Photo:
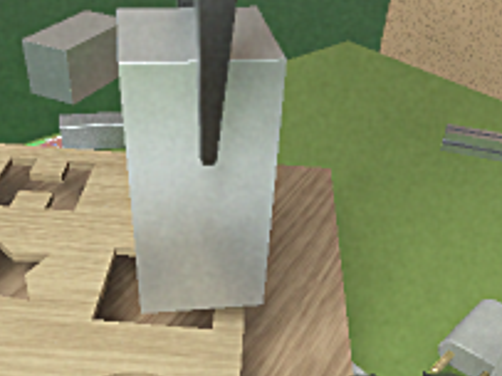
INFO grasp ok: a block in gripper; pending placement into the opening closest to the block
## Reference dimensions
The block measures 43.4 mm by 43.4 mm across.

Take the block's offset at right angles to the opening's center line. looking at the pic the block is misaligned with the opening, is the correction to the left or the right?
to the left

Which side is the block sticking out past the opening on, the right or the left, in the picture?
right

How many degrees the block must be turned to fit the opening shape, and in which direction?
12° clockwise

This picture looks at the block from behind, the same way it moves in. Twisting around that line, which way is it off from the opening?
Counterclockwise.

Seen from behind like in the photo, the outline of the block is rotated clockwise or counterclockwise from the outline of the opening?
counterclockwise
